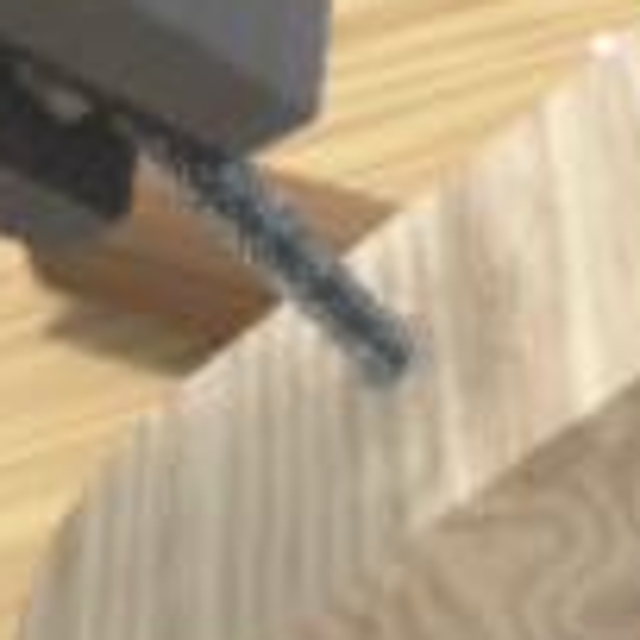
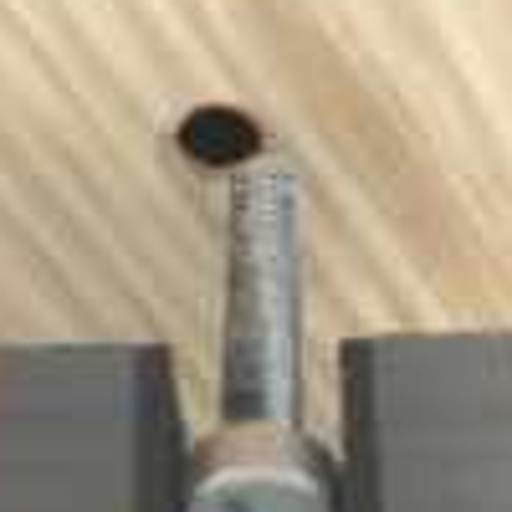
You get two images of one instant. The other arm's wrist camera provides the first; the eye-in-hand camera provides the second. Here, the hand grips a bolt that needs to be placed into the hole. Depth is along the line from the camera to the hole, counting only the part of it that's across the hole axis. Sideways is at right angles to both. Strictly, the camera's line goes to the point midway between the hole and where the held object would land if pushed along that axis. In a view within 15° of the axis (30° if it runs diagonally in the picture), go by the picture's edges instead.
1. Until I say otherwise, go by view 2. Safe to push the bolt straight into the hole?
No. Shift the bolt 3 mm left and 2 mm toward the camera. Then slide it straight in.
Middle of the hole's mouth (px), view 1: [381, 353]
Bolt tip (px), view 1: [396, 365]
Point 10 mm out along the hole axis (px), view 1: [293, 261]
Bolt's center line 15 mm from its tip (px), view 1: [259, 223]
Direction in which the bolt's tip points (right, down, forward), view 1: [0.65, 0.59, 0.48]
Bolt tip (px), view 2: [265, 185]
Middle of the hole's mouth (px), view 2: [218, 153]
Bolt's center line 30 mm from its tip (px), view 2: [260, 487]
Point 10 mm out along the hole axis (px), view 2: [214, 243]
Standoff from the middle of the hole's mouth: 0 mm
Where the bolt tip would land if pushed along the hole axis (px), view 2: [265, 184]
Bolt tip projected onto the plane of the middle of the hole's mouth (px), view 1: [397, 366]

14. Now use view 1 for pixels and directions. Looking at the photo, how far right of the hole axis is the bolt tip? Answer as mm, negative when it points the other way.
0
